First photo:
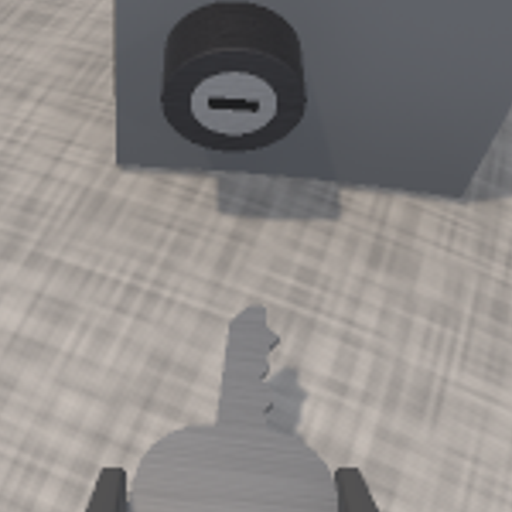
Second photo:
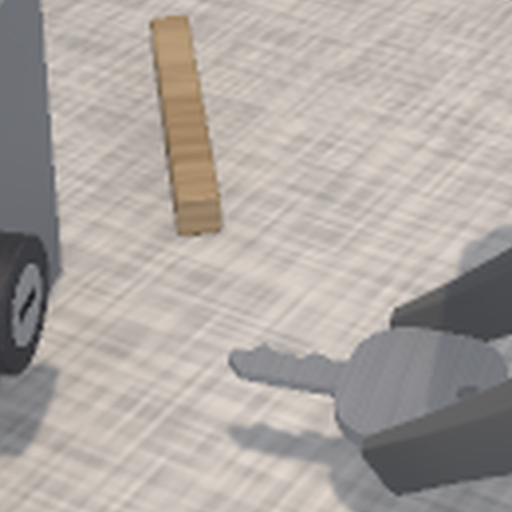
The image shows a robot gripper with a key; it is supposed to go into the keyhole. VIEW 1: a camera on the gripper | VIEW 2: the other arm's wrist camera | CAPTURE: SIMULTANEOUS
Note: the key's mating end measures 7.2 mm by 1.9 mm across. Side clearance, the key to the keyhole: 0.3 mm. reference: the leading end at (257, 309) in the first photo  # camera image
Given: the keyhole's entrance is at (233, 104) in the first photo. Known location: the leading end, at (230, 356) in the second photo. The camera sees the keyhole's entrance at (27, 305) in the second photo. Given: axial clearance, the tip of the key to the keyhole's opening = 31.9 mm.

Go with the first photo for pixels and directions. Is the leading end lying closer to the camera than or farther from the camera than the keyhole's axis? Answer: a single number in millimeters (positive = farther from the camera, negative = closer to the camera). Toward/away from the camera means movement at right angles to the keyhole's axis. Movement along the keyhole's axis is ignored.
9.7

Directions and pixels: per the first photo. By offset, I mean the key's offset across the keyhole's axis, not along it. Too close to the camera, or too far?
Too far.

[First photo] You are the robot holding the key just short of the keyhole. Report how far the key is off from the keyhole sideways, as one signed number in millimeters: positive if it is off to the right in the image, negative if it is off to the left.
+2.8 mm

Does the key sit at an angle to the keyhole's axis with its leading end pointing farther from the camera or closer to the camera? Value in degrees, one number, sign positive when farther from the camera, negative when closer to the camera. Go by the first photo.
1

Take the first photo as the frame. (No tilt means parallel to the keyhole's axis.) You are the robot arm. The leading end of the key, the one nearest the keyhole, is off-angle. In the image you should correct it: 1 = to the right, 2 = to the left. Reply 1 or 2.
2

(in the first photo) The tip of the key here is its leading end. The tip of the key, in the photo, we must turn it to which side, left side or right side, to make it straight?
left

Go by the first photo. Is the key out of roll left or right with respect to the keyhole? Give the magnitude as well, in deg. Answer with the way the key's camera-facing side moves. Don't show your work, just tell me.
left, 5°

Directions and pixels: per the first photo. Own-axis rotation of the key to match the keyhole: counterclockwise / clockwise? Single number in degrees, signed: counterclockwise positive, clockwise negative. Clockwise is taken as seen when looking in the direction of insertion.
-5
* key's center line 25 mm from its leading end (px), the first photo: (237, 476)
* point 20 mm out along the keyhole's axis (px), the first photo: (235, 200)
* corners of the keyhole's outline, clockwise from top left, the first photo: (209, 96), (260, 100), (258, 112), (207, 108)
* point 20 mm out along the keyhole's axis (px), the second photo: (149, 317)
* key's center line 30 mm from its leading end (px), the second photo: (410, 390)
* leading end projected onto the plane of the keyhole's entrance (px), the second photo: (39, 336)
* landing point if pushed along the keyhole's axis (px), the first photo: (252, 147)

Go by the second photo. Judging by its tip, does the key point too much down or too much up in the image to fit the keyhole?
up

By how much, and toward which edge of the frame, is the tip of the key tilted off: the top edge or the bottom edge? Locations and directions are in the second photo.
4° toward the top edge
